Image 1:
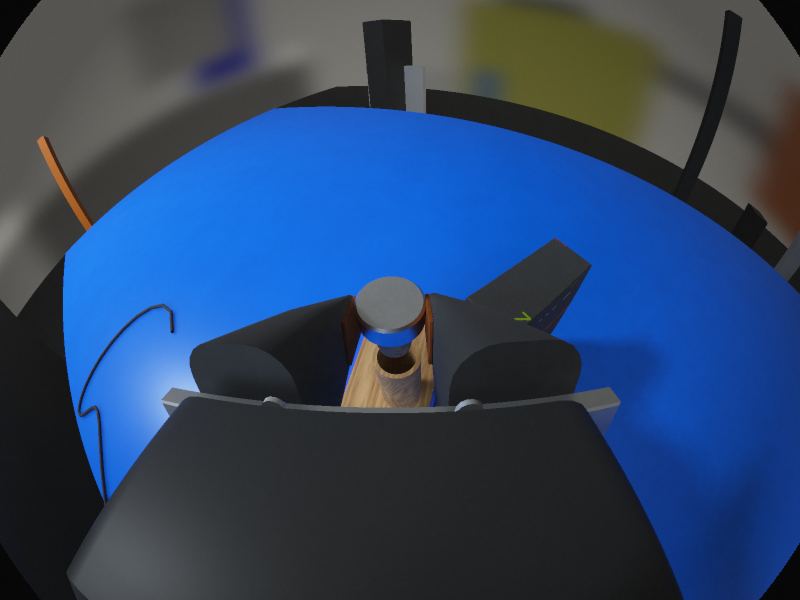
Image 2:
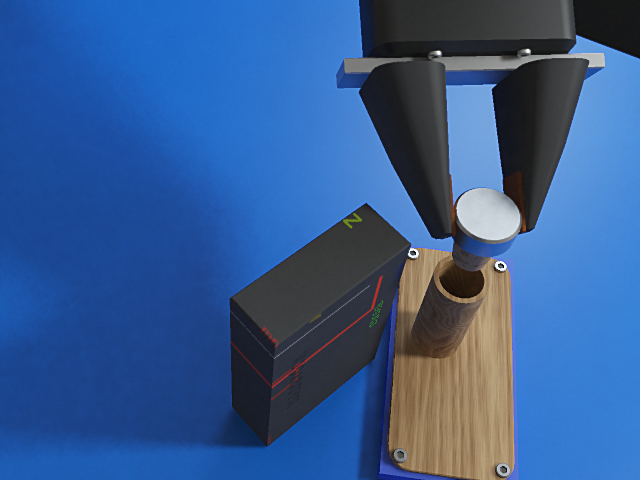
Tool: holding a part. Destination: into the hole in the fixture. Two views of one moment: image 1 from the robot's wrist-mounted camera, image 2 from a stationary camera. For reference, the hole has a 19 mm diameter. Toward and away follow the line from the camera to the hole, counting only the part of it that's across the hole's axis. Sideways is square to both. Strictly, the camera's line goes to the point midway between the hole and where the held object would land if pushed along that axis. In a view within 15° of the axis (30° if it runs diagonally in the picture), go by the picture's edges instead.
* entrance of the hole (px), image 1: [396, 356]
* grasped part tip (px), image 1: [394, 343]
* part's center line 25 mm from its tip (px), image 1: [390, 308]
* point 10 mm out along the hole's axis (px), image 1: [395, 345]
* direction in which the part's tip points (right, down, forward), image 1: [0.05, 0.62, 0.78]
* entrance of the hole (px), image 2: [461, 278]
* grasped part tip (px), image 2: [469, 256]
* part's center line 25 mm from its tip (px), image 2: [485, 219]
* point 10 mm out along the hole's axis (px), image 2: [467, 265]
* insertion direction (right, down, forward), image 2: [-0.08, 0.56, 0.83]
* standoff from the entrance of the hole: 15 mm
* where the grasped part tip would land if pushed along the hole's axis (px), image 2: [460, 275]
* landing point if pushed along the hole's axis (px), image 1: [396, 358]
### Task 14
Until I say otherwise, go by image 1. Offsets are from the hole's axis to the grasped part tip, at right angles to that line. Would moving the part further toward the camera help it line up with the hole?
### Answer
No
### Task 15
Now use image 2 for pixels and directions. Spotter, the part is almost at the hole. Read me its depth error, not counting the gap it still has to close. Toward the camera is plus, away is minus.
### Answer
-1 mm
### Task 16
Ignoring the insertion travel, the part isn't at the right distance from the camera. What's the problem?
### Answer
It's too far from the camera.
